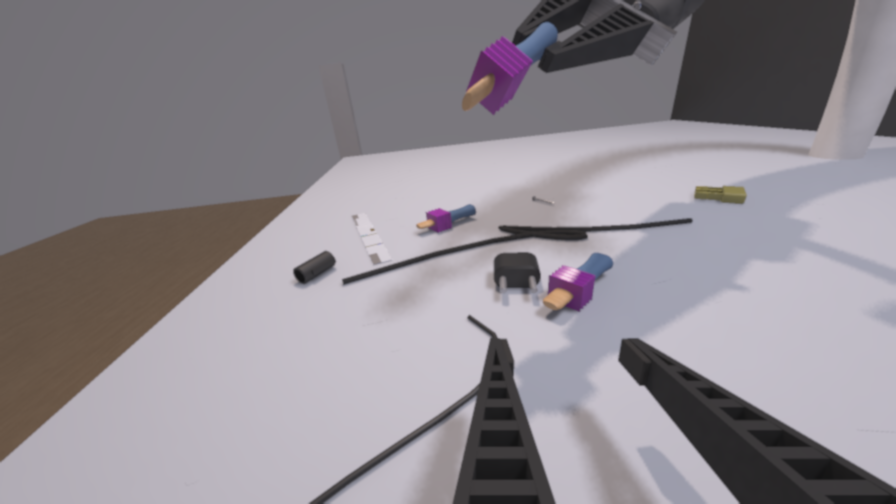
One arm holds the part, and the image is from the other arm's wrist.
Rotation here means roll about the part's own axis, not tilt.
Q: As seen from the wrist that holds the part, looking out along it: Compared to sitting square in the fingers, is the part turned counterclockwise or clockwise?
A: Counterclockwise
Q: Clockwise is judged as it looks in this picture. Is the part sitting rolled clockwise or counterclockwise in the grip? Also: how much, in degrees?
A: 9° clockwise
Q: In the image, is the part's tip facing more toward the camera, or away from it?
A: Toward
